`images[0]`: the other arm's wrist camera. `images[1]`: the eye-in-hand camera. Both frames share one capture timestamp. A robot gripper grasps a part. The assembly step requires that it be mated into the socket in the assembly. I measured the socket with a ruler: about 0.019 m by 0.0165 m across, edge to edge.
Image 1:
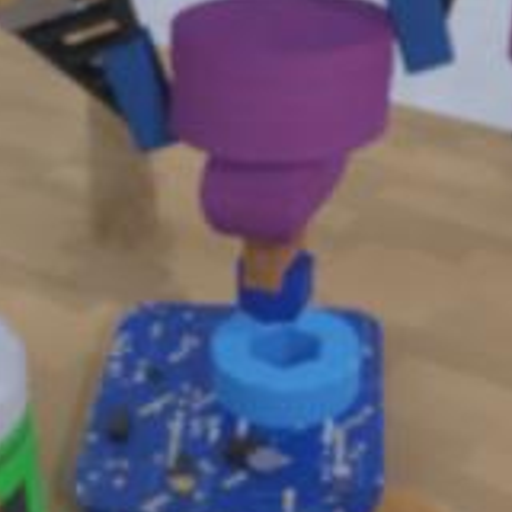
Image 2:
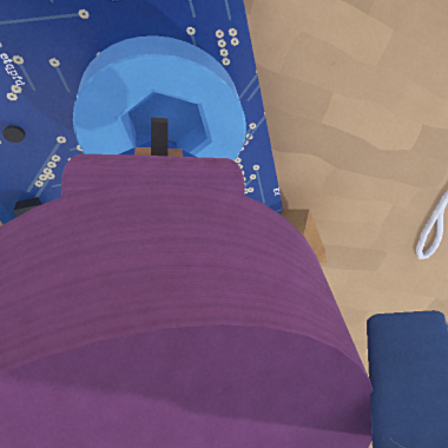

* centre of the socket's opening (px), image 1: (285, 344)
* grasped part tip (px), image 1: (274, 310)
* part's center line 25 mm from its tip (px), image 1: (276, 214)
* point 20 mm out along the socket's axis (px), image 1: (286, 274)
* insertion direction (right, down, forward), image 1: [0.06, 0.82, 0.57]
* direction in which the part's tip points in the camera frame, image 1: [0.04, 0.86, 0.52]
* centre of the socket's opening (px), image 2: (166, 130)
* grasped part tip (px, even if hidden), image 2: (158, 168)
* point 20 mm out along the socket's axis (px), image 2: (169, 178)
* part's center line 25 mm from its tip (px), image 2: (159, 237)
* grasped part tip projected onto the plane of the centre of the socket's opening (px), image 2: (157, 142)
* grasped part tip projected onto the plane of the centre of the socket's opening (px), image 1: (273, 349)
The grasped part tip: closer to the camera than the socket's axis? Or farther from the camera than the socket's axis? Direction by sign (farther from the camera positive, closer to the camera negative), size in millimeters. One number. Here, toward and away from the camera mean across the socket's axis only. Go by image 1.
-2
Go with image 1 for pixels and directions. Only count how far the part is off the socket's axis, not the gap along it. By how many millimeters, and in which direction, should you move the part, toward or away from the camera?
2 mm away from the camera
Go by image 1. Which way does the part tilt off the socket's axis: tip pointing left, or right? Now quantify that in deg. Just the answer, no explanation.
1 degree left
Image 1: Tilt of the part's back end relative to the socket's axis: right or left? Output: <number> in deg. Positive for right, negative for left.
+1
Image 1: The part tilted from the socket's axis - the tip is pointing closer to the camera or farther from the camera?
closer
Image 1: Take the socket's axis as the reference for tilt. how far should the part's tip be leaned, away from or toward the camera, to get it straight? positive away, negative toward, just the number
+4°
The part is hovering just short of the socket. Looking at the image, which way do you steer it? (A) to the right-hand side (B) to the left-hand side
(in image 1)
A
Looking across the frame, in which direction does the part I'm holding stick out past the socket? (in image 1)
To the left.
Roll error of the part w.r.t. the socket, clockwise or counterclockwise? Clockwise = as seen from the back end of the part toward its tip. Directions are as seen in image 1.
clockwise
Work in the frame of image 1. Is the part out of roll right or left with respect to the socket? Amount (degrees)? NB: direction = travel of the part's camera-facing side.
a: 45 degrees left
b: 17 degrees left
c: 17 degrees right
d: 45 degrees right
b
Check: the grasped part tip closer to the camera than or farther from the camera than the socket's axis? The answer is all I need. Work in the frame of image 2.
farther
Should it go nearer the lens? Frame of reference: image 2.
Yes
